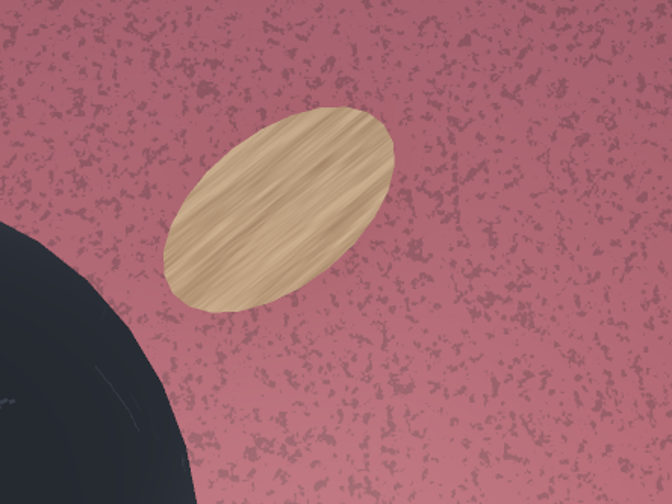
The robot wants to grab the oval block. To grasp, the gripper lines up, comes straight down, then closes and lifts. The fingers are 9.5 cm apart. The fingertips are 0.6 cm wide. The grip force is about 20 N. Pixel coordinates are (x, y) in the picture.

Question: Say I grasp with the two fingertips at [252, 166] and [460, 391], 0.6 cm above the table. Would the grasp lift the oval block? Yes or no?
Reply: No
